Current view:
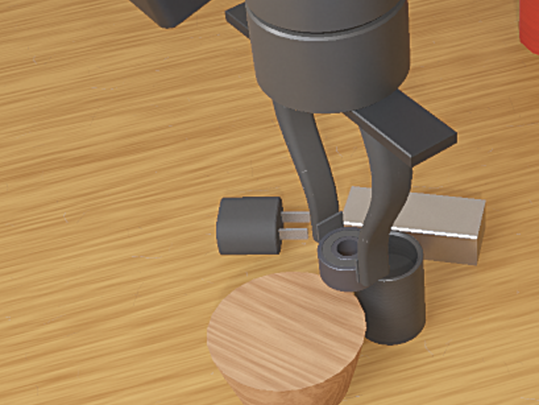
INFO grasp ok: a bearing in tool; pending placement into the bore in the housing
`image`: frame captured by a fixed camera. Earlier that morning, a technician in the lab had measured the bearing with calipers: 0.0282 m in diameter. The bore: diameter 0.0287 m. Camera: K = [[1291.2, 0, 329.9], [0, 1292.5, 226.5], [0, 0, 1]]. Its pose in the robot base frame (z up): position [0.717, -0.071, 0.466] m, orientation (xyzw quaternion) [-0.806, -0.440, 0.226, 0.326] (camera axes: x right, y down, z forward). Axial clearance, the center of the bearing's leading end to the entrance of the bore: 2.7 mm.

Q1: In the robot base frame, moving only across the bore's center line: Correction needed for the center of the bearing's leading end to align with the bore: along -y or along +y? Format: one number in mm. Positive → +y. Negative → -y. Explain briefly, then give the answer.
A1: Move right ≈ 17.3 mm, along [0.48, 0.88, 0.00]
Move to the far side ≈ 10.9 mm, along [-0.88, 0.48, 0.00]
y: 17.3 × 0.88 + 10.9 × 0.48 = 20.5 mm
Answer: 20.5
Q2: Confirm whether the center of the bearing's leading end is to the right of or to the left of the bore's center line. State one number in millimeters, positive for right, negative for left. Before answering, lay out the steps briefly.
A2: Leading end at [350, 269], bore at [386, 254]
Gap along the axis ≈ 2.7 mm
Pushed straight in, it lands at [350, 274]
Its miss has a component of 37.5 px left
Scale that way ≈ 2.17 px/mm
Offset = 37.5 / 2.17 = 17.3 mm
Answer: -17.3
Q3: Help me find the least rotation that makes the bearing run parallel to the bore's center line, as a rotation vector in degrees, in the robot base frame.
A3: [0, 0, 0]
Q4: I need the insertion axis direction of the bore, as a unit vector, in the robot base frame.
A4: [0.00, 0.00, -1.00]
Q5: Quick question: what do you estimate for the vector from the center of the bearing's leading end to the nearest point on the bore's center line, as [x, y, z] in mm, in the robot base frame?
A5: [-1.2, 20.4, 0.0]
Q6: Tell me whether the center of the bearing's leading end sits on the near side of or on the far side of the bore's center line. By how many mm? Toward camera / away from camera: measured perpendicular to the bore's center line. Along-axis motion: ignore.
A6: near side, 10.9 mm
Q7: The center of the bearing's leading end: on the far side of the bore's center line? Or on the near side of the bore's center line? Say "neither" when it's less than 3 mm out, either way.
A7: near side
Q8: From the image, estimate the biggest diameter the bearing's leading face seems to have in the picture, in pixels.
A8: 62 px
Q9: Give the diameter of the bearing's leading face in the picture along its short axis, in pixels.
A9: 44 px
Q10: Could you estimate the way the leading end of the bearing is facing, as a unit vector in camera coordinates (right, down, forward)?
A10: [0.08, 0.72, 0.68]
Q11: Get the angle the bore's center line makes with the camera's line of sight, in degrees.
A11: 45°
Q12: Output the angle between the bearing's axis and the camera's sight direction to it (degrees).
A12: 45°
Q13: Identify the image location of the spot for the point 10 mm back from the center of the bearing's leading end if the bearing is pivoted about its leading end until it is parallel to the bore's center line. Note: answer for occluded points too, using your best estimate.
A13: [348, 254]
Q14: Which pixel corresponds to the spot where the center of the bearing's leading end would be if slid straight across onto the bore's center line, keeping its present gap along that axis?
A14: [386, 250]
